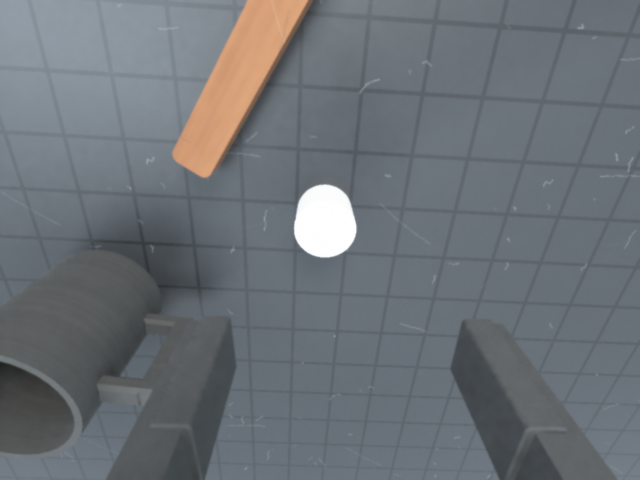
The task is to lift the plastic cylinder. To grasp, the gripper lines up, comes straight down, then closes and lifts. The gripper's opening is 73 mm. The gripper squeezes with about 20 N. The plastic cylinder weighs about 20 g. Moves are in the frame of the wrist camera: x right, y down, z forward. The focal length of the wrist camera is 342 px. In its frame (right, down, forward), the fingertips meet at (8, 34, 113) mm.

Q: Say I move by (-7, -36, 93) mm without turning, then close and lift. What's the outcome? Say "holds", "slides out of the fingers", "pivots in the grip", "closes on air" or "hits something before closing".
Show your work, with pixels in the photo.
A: Open fingertips: (260, 236) and (381, 237)
Their height above the table: 7 mm
Way in: clear.
The fingers overlap it by 21 mm from their tips.
Width at the pads: 30 mm
Once gripped, the pads press on it about 15° from head-on.
Weight: about 20 g
Center of mass: (324, 219), 11 mm horizontally from the middle of where it's gripped
The pads can hold that.
Answer: holds

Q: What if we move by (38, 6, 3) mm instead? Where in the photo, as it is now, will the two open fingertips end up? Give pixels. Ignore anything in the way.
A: (350, 357) and (565, 360)

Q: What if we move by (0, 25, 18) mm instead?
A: (245, 394) and (437, 395)

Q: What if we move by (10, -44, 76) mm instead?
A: (286, 221) and (418, 223)

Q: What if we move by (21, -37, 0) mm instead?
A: (297, 230) and (517, 233)

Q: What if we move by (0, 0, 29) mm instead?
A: (251, 321) and (427, 323)

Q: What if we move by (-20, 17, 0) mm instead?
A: (174, 395) and (396, 397)
